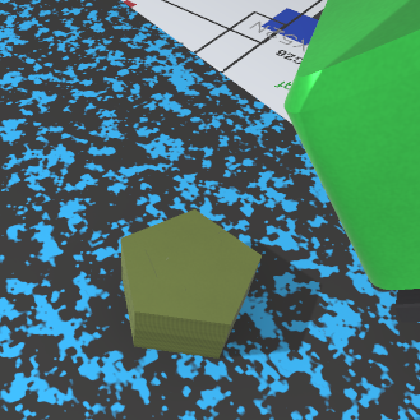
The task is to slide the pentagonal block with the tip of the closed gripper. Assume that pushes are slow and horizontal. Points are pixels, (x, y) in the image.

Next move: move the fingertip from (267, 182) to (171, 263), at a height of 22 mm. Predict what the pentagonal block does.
It slides, and turns counterclockwise by about 40° (seen from above).
